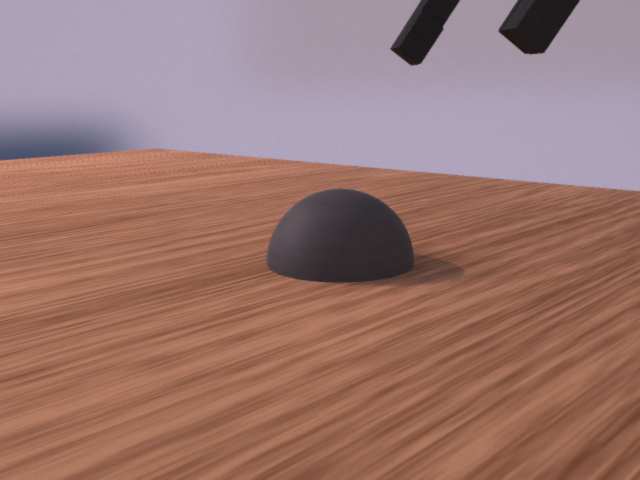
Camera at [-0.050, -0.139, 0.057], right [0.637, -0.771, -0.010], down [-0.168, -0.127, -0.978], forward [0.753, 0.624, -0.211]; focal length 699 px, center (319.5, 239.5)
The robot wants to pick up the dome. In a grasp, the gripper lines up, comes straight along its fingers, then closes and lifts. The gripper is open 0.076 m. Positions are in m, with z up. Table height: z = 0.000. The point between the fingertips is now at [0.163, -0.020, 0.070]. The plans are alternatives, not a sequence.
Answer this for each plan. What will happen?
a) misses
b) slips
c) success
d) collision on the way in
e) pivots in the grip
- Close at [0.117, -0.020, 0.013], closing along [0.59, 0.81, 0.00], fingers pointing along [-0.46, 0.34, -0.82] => d
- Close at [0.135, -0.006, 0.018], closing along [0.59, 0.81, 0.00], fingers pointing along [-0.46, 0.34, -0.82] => b
